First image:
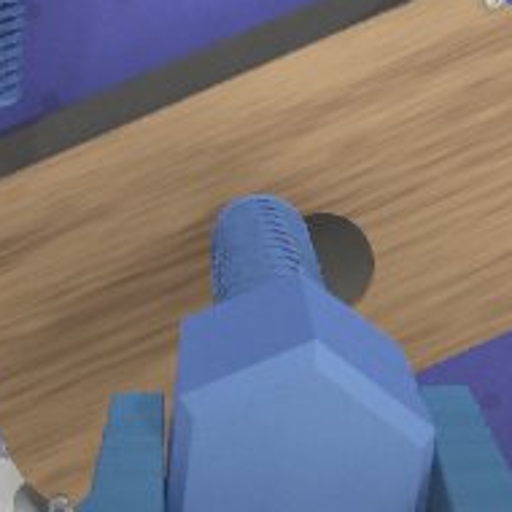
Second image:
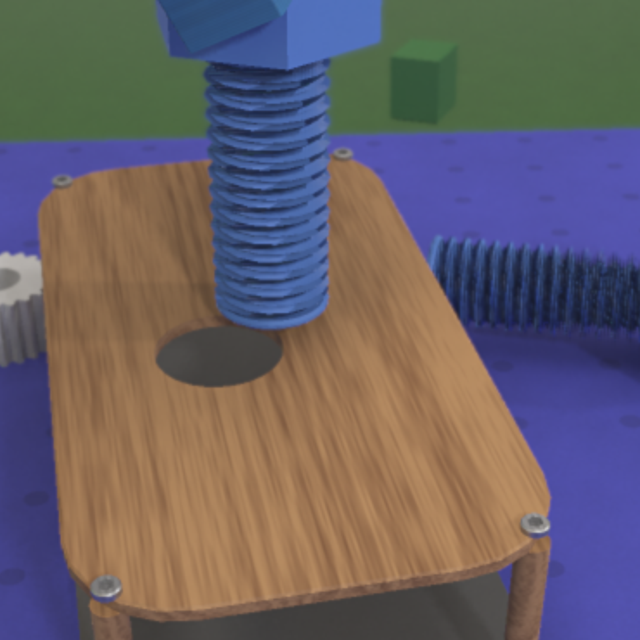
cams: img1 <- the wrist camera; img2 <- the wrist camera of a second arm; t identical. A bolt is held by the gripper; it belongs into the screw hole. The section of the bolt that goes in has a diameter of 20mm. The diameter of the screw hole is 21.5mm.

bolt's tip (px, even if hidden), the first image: (259, 240)
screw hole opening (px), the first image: (321, 265)
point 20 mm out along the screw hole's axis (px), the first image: (342, 321)
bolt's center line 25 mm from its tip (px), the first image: (270, 309)
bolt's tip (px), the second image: (272, 302)
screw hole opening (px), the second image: (218, 349)
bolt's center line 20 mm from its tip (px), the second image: (269, 195)
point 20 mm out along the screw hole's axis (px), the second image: (212, 243)
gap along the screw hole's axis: 0.002 m
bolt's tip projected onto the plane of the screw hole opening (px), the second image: (272, 313)
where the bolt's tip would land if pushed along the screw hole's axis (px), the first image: (258, 236)
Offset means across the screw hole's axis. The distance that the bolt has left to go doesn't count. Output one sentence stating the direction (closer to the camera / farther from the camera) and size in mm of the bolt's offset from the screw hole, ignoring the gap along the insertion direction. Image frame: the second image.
The bolt is 11 mm farther from the camera.
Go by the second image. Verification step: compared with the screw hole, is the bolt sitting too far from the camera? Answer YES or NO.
YES
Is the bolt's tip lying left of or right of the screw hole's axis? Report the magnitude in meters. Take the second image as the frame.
0.009 m right
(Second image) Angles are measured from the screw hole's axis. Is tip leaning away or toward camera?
toward
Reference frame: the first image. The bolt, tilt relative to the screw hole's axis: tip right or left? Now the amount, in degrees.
2 deg right
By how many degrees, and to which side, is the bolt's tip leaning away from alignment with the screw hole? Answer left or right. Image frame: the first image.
2 degrees, right
